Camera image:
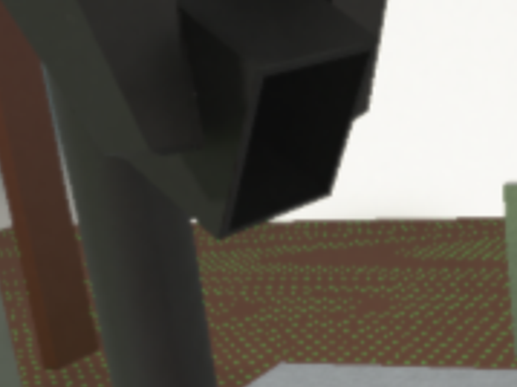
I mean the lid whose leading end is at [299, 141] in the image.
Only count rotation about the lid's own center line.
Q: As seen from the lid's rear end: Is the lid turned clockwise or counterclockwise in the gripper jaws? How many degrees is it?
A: 7.0 degrees clockwise

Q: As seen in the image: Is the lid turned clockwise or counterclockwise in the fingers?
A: counterclockwise

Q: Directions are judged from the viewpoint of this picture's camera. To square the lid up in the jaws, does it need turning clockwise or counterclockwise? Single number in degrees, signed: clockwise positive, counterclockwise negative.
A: +7.0

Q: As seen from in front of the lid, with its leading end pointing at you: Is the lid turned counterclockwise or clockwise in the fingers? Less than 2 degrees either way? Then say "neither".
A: counterclockwise
